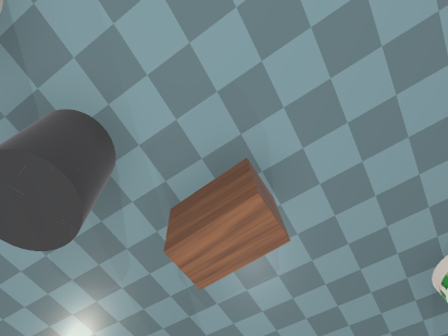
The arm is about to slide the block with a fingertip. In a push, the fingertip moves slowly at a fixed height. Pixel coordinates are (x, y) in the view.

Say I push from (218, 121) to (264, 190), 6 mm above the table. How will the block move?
It slides, and turns clockwise by about 45° (seen from above).
